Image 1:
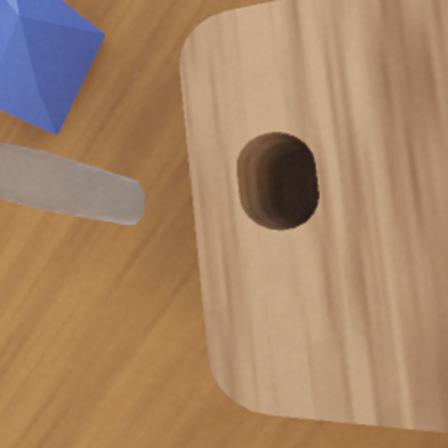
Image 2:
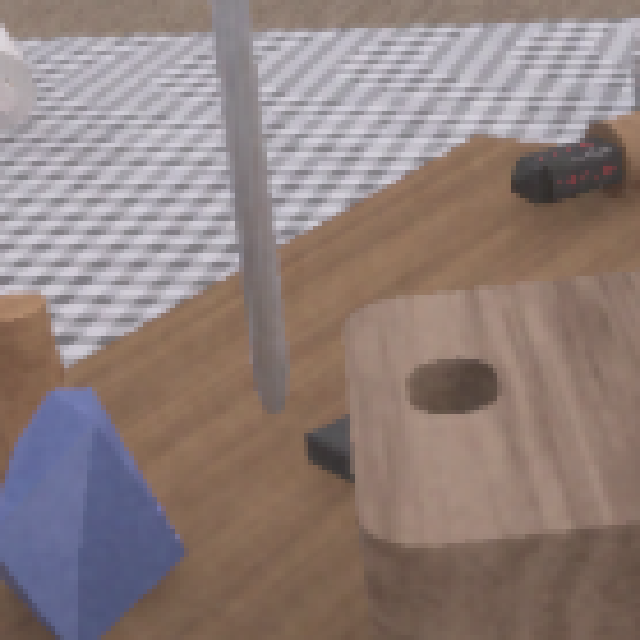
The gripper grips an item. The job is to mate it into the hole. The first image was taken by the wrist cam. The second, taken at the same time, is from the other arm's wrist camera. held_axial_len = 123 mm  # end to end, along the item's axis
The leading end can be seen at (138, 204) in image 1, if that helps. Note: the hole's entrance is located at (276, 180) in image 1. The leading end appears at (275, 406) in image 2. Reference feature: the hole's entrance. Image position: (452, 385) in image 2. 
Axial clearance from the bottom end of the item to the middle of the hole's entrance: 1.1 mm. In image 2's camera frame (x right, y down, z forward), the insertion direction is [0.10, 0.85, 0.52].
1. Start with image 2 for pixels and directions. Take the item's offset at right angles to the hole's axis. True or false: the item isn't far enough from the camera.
True

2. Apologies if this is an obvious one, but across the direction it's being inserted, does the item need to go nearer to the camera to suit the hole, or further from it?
further

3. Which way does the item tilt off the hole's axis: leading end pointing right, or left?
Left

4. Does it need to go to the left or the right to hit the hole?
right

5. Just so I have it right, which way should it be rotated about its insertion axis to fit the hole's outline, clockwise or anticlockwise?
Anticlockwise

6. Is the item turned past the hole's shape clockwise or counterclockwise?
clockwise

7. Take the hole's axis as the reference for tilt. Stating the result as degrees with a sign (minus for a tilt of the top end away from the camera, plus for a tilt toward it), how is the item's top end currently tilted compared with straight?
-4°

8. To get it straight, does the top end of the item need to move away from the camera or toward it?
Toward

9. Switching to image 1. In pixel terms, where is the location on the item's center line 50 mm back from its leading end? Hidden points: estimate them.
(7, 172)

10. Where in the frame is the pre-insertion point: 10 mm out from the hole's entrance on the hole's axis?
(261, 178)

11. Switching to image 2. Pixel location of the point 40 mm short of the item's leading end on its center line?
(238, 78)

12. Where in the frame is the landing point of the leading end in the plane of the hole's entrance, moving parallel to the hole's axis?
(277, 414)

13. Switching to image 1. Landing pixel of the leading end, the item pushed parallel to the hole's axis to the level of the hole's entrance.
(140, 204)
